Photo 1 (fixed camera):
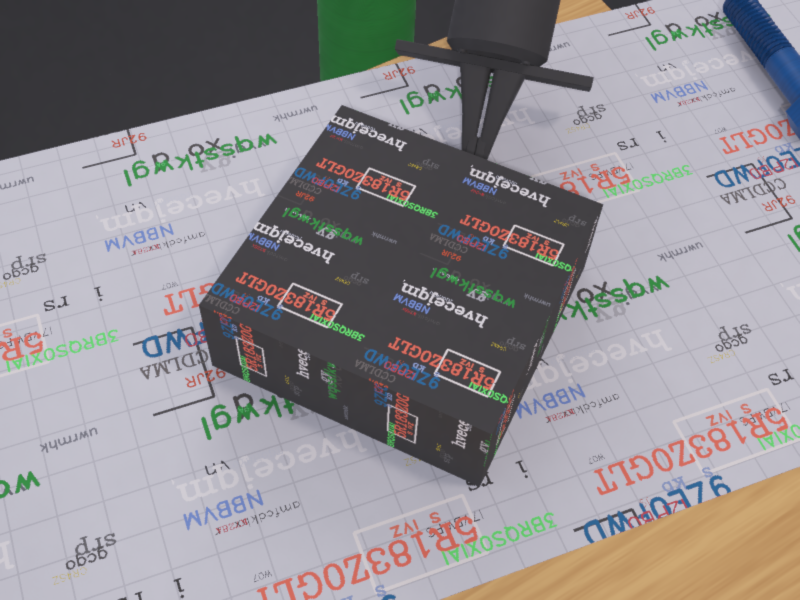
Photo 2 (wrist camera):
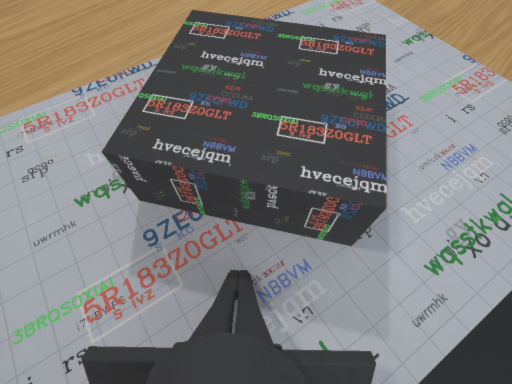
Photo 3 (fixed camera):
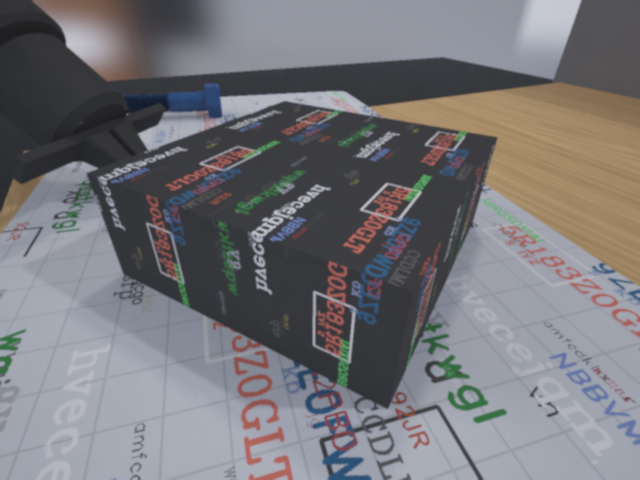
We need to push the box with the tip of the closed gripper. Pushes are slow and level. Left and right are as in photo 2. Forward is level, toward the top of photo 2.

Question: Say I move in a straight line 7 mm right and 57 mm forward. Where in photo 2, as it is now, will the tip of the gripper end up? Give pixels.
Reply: (252, 187)

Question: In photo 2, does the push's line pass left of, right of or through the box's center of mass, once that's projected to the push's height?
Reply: Through it

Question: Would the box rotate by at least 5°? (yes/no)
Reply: no

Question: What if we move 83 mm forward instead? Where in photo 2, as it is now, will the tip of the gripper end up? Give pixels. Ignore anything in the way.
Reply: (242, 156)
